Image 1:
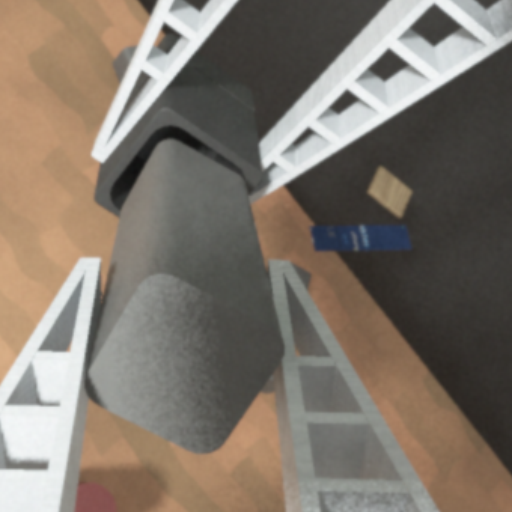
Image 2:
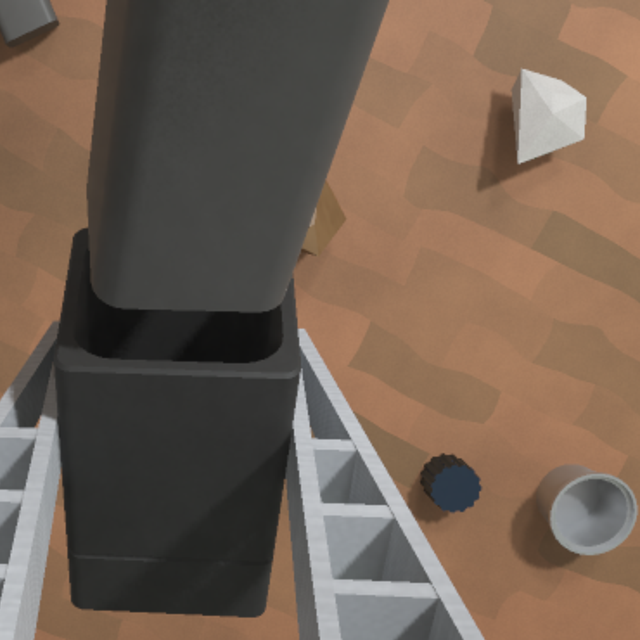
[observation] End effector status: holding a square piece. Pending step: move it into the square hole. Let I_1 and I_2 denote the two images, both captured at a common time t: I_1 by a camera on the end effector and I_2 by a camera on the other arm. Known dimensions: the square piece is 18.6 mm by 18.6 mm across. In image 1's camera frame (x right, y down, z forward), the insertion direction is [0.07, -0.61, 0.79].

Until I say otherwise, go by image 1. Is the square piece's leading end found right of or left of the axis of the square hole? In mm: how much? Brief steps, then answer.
Tip at [182, 201], square hole at [177, 188]
Gap along the axis ≈ 8.8 mm
Pushed straight in, it lands at [183, 179]
Its miss has a component of 6.0 px right
Scale that way ≈ 5.21 px/mm
Offset = 6.0 / 5.21 = 1.2 mm
Answer: 1.2 mm right
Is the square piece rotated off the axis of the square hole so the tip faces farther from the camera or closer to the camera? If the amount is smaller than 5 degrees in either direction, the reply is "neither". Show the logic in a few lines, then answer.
If it were straight, the square piece would be seen about 28° from end-on
It's seen about 16° from end-on
Its back end leans 28 - 16 = 12° closer to the camera, so its tip points farther from the camera
Answer: farther
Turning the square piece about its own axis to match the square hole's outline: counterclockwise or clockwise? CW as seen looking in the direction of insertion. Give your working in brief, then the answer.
Across its tip, its midline runs from [138, 177] to [226, 225]
Matched to the square hole, that would run from [142, 172] to [222, 230]
So it's rolled about 7° counterclockwise
Answer: clockwise
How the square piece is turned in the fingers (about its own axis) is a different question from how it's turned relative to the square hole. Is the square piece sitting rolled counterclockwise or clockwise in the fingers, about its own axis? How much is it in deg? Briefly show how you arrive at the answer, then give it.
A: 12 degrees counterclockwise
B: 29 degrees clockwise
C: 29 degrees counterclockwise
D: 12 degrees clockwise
Across its tip, its midline runs from [138, 177] to [226, 225]
Square in the fingers, that would run from [132, 201] to [233, 201]
So it's rolled about 29° clockwise
Answer: B
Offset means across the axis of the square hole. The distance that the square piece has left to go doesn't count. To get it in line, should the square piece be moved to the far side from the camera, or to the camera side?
To the far side from the camera, 2.0 mm.
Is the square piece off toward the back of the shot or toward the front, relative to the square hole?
Toward the front
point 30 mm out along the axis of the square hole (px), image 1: [174, 273]
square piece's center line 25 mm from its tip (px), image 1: [182, 244]
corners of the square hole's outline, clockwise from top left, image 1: [165, 116], [255, 178], [187, 254], [101, 199]
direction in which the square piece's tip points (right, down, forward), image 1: [0.07, -0.41, 0.91]
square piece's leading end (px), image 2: [183, 237]
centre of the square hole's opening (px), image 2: [179, 294]
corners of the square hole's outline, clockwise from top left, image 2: [87, 233], [276, 238], [285, 364], [69, 357]
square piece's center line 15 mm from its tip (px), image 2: [210, 115]
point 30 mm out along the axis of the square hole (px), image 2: [189, 15]
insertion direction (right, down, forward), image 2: [0.02, 0.71, 0.70]
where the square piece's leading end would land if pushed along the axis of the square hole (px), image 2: [180, 307]
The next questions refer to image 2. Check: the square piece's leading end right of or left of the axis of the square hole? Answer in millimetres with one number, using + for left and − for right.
-0.2
